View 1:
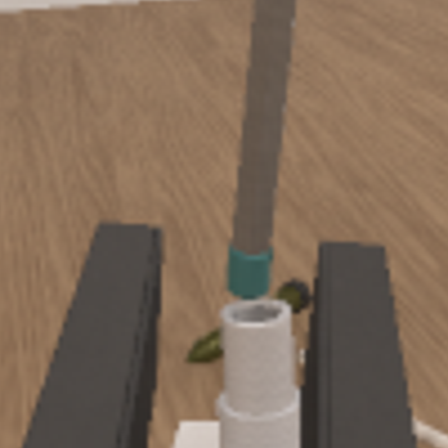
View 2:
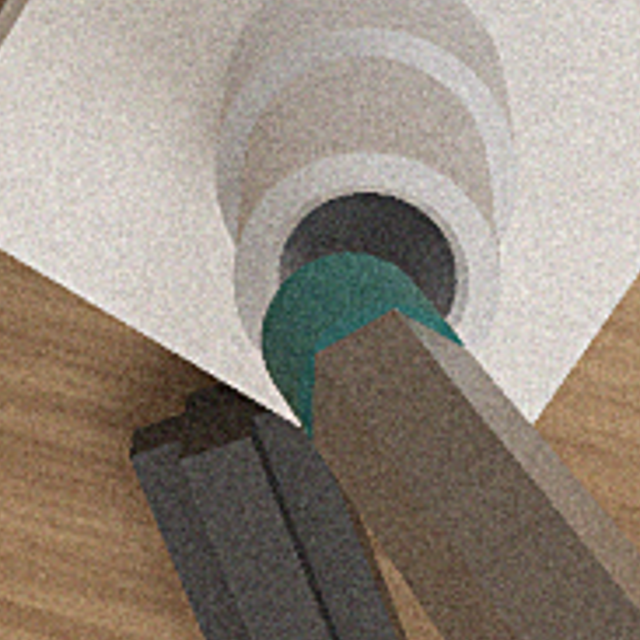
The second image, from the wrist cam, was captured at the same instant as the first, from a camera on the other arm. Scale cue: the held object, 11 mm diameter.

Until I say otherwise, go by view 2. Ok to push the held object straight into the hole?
No. Swing the held object's back end 13 degrees left and 2 degrees to the far side, pivoting on its leading end. Move the held object 1.6 mm right and 1.4 mm to the near side. Then slide it straight in.
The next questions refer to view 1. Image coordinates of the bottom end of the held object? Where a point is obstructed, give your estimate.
(246, 289)
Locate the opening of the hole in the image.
(256, 312)
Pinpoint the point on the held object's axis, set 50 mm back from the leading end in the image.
(265, 105)
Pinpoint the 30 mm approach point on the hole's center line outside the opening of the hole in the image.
(250, 195)
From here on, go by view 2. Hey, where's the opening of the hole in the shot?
(367, 282)
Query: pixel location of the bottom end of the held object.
(342, 331)
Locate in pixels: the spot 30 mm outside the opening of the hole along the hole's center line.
(369, 452)
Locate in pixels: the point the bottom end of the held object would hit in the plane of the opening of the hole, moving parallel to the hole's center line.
(342, 302)
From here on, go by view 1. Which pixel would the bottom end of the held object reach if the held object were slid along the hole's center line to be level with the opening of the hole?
(248, 311)
